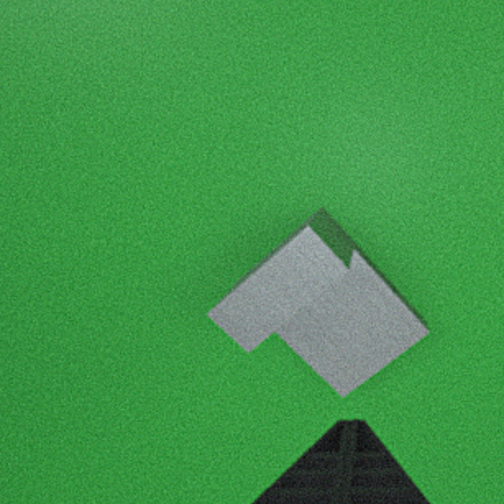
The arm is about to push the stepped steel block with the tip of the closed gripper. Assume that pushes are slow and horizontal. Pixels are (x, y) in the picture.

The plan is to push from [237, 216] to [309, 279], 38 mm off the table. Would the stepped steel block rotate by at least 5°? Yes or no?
Yes
